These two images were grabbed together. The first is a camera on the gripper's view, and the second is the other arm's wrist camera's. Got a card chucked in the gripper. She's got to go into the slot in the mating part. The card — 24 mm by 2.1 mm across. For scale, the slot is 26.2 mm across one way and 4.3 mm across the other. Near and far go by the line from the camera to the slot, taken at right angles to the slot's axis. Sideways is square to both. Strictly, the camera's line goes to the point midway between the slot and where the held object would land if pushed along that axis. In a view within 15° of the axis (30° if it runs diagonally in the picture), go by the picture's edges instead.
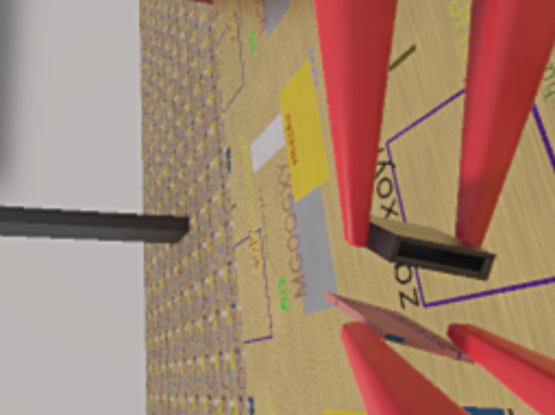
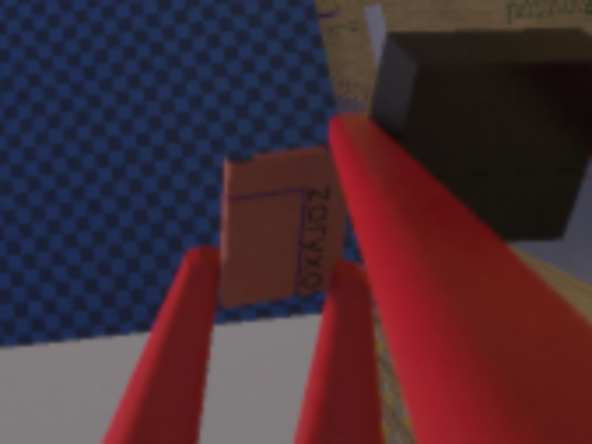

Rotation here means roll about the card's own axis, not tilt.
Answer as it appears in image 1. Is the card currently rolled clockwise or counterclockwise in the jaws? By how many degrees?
clockwise, 16°
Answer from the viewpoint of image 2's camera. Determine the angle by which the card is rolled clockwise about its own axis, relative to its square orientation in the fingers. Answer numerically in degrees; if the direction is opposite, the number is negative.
-16
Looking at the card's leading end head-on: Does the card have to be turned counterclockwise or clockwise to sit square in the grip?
clockwise
